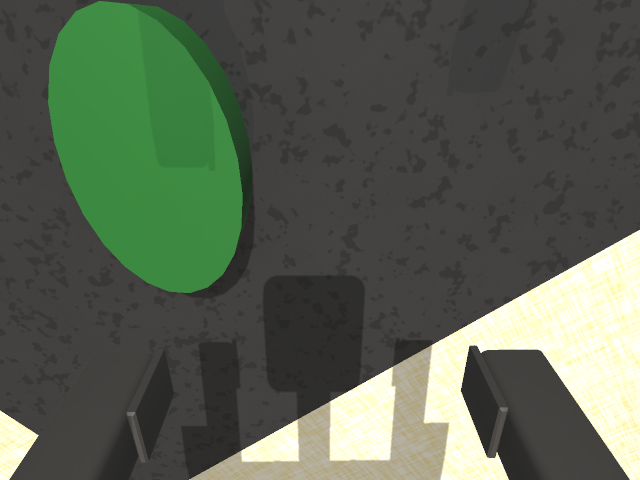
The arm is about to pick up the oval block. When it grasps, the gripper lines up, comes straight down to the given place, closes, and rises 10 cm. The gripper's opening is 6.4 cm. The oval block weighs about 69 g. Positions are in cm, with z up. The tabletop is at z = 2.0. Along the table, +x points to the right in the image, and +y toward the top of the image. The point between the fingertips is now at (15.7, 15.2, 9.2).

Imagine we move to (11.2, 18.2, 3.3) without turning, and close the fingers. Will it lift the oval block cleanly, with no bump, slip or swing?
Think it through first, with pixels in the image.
Open fingertips: (64, 158) and (273, 156)
Their height above the table: 1.3 cm
Way in: clear.
The fingers overlap it by 1.0 cm from their tips.
Width at the pads: 5.0 cm
Once gripped, the pads press on it head-on.
Weight: about 69 g
Center of mass: (163, 158), 0.1 cm horizontally from the middle of where it's gripped
The pads can hold that.
Answer: Yes

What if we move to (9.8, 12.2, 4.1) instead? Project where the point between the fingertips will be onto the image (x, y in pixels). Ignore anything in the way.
(147, 330)
